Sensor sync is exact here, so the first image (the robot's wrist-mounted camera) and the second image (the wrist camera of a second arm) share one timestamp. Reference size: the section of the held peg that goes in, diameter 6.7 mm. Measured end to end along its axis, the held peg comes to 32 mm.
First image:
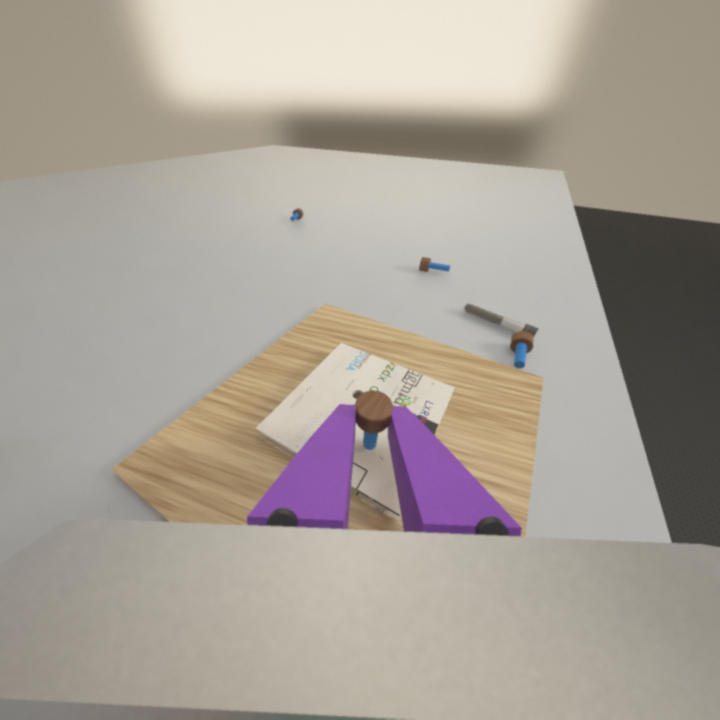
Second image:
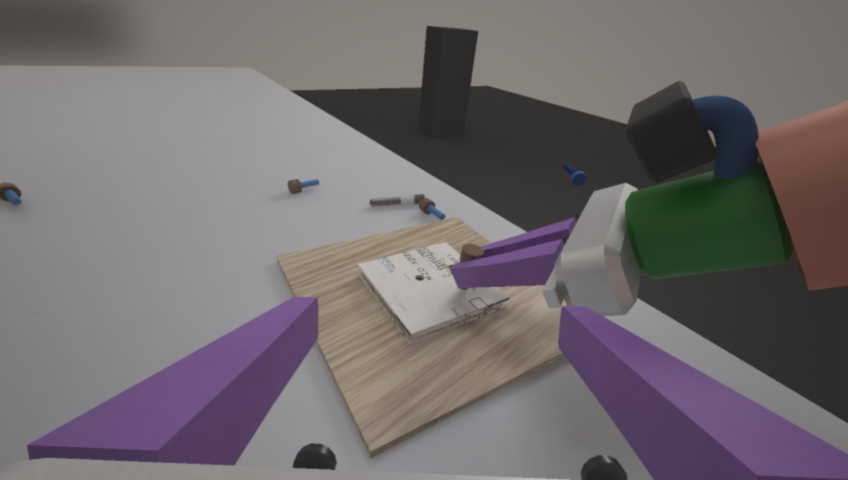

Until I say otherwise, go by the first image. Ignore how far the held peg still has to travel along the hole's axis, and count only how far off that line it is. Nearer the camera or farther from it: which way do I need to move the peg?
Farther from it.
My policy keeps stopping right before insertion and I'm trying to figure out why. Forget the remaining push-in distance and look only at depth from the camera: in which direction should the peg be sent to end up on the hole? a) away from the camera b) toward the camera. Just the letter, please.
a
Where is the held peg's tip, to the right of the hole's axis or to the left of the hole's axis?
Right
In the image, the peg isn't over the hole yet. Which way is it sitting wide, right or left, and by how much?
Right, 7.2 mm
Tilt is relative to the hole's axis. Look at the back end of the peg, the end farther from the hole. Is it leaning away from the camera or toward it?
Toward it
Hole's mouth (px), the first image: (358, 394)
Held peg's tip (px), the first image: (369, 443)
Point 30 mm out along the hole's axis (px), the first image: (359, 355)
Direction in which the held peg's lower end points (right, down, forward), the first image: [-0.03, 0.70, 0.72]
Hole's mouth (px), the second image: (419, 277)
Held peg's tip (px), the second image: (463, 287)
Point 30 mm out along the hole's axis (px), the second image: (423, 242)
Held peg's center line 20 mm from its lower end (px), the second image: (469, 264)
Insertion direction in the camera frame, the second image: [-0.09, 0.86, 0.51]
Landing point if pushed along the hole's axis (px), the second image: (463, 289)
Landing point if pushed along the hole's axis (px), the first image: (369, 445)
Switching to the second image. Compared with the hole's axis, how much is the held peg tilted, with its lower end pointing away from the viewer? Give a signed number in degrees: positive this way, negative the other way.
+1
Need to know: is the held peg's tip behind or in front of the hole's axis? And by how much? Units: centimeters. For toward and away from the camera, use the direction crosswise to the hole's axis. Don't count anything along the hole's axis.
In front, 0.65 cm
